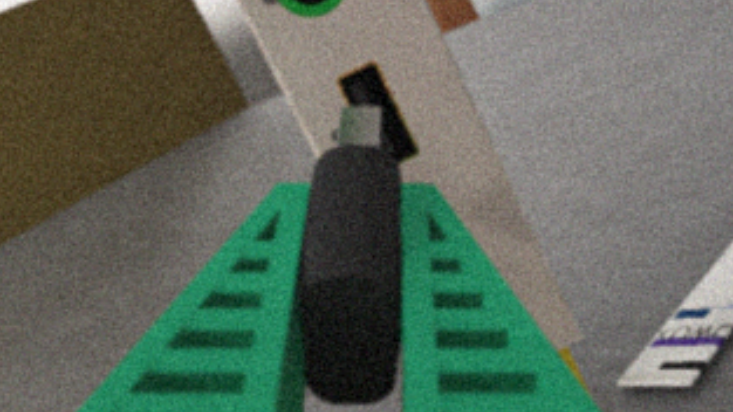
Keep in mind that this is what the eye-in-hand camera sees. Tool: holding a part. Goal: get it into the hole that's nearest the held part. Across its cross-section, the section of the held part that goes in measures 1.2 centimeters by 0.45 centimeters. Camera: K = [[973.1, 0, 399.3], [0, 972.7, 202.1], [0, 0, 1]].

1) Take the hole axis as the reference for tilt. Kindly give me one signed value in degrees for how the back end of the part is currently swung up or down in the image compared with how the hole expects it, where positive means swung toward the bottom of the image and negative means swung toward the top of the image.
+19°

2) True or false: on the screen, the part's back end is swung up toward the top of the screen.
False

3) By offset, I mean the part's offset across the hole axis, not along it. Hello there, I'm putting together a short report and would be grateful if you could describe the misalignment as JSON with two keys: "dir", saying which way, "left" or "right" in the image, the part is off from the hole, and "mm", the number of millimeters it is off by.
{"dir": "left", "mm": 2.3}

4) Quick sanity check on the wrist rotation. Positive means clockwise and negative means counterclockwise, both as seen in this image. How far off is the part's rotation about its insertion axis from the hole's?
25°

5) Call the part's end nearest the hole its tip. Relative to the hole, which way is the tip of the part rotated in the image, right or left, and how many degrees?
Right, 3 degrees

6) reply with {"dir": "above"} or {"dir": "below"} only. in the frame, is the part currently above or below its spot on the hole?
{"dir": "below"}
